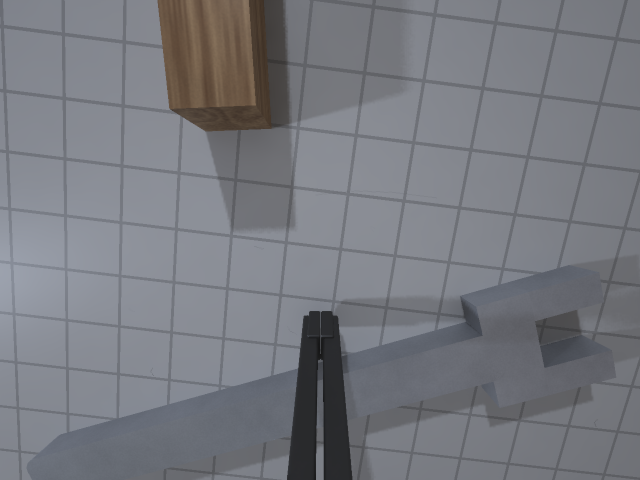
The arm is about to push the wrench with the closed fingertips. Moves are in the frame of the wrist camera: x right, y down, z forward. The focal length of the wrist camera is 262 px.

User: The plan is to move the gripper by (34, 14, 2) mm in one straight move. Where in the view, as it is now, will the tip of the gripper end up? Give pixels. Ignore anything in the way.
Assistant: (389, 349)

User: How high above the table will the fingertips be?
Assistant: 6 mm

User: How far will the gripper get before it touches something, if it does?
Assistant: About 22 mm

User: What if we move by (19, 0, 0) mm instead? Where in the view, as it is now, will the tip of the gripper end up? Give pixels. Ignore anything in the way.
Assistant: (358, 323)
